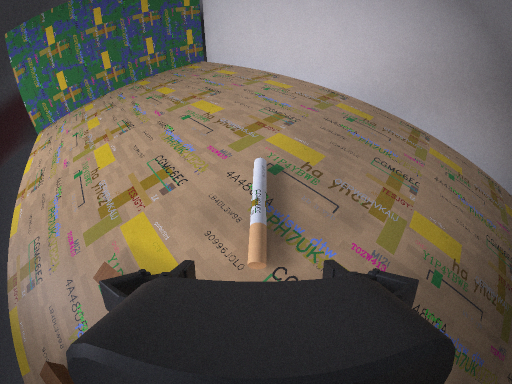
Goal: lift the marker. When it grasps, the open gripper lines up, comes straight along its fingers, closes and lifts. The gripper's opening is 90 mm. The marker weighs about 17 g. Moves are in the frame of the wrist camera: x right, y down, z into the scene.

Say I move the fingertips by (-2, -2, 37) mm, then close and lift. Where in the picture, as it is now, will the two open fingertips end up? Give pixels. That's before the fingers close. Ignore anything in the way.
(204, 253) and (307, 253)

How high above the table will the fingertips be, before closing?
13 mm

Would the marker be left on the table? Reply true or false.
false
